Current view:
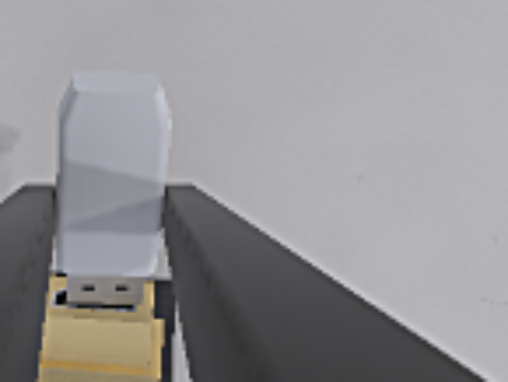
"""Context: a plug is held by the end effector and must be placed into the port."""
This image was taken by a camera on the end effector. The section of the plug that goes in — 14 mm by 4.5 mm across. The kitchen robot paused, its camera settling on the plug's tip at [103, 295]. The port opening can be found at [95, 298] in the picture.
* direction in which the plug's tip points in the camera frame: [-0.04, 0.85, 0.52]
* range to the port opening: 15.3 cm
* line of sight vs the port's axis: 52°
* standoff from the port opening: 0.7 mm
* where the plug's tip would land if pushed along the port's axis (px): [103, 298]
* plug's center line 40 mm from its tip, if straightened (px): [104, 98]
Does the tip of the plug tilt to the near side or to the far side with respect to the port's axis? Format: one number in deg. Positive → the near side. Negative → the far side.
-9
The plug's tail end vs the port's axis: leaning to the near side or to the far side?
near side
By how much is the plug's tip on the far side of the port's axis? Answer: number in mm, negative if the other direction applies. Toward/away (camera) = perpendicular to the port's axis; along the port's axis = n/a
-0.1
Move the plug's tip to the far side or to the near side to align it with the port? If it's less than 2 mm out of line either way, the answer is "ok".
ok
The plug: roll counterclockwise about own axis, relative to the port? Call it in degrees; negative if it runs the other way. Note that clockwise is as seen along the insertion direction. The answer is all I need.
6
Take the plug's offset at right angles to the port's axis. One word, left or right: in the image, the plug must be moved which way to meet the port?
left
